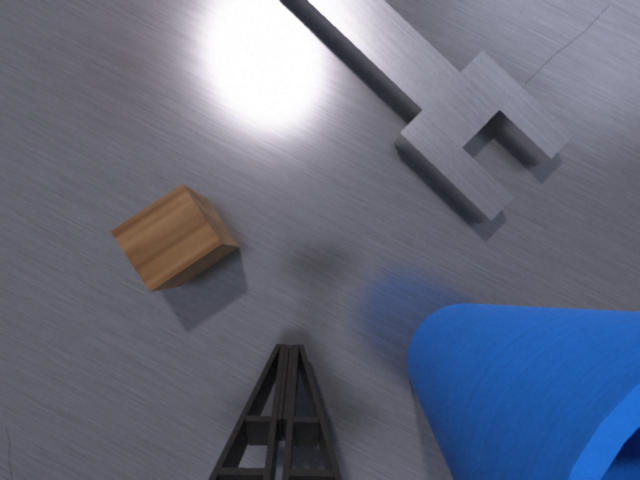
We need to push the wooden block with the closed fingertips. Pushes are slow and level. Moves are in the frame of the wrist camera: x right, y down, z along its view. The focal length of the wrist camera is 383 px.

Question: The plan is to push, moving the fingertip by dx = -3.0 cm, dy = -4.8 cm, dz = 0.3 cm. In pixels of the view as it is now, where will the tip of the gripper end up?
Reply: (211, 225)

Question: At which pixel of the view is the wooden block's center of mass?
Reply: (181, 239)

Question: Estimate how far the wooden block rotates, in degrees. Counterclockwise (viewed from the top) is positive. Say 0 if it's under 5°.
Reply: 37
